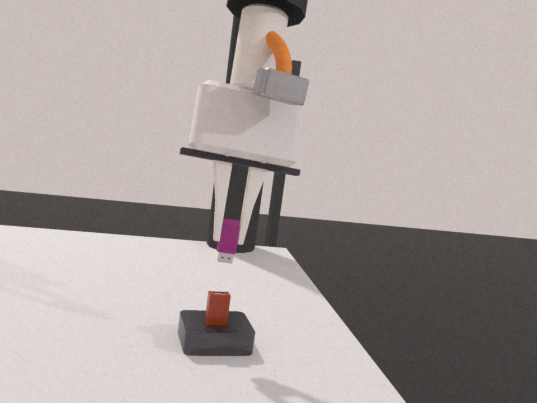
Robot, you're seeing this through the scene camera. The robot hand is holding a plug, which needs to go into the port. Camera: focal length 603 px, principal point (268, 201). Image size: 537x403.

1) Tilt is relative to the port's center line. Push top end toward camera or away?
toward
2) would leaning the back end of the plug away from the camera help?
no
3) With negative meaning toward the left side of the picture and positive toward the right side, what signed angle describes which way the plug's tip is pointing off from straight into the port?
-2°
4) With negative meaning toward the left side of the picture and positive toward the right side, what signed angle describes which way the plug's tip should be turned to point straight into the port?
+2°
